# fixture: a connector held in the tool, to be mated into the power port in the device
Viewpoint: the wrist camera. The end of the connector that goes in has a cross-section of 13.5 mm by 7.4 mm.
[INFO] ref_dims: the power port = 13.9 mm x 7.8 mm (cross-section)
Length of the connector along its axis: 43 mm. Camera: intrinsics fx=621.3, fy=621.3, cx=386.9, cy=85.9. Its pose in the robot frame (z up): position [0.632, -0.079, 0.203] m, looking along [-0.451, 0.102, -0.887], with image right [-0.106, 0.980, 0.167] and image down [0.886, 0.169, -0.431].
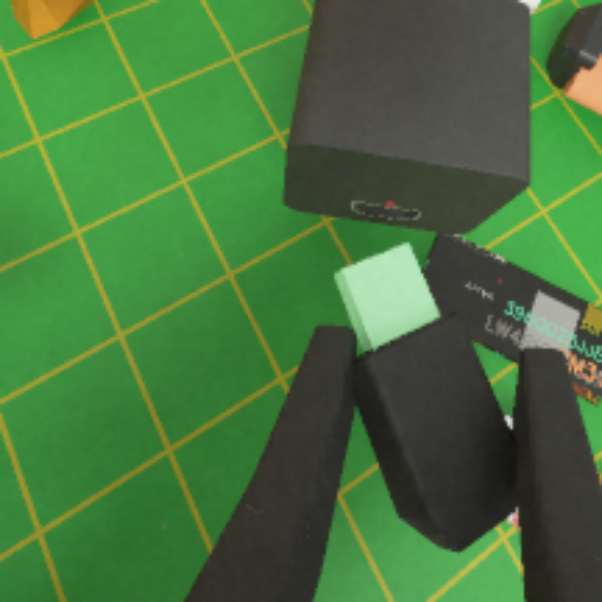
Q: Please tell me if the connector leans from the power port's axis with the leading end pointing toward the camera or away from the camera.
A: Toward
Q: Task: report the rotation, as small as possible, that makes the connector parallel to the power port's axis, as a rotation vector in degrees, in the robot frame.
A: [0, -1, -30]
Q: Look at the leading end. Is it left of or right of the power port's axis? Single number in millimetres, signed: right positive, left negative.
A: -2.1
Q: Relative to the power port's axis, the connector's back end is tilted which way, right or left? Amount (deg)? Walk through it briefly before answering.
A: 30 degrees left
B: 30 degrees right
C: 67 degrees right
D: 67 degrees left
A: Leading end at (368, 259)
30 mm back along its center line: (440, 437)
If it were straight, that would be at (345, 456)
The difference has a component of 94.1 px right
At about 6.35 px/mm, that's 94.1 / 6.35 = 14.8 mm
Its back end leans asin(14.8 / 30) = 30° that way, so its leading end points left
Answer: B
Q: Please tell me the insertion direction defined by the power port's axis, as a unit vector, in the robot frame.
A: [-1.00, 0.00, 0.00]
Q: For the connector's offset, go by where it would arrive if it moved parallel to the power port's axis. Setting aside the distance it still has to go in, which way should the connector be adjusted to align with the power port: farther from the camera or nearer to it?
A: Farther
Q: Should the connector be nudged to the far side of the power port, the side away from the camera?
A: Yes
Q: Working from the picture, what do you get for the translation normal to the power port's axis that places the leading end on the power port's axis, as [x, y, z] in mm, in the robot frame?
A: [0.0, 4.9, -21.1]
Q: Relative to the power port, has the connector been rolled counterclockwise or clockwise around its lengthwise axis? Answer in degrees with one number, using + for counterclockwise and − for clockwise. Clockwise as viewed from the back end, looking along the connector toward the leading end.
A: -14
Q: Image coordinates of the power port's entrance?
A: (384, 211)
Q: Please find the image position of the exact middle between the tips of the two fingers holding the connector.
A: (435, 380)
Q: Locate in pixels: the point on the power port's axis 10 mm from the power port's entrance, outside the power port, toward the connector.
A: (379, 258)
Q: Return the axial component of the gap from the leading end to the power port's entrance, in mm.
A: 14.8
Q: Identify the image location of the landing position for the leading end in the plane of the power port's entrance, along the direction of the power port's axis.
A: (377, 179)
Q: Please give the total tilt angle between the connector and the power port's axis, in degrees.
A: 30
